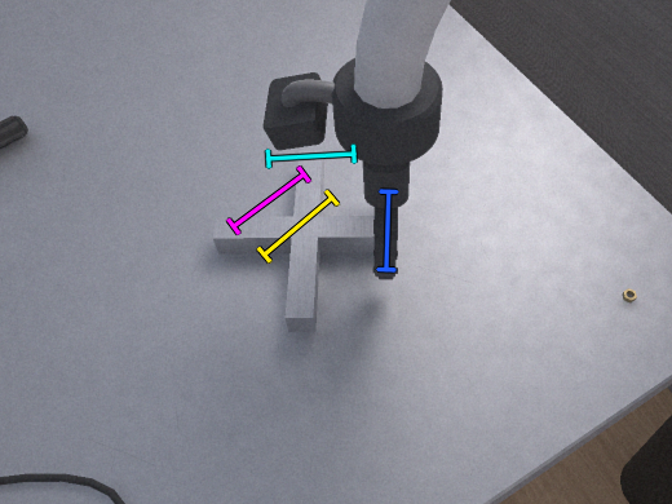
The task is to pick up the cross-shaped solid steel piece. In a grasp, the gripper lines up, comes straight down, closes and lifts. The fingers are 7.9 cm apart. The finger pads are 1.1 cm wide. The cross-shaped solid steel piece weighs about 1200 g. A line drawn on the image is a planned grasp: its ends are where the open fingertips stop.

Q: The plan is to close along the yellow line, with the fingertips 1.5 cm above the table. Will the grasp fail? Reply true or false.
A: false
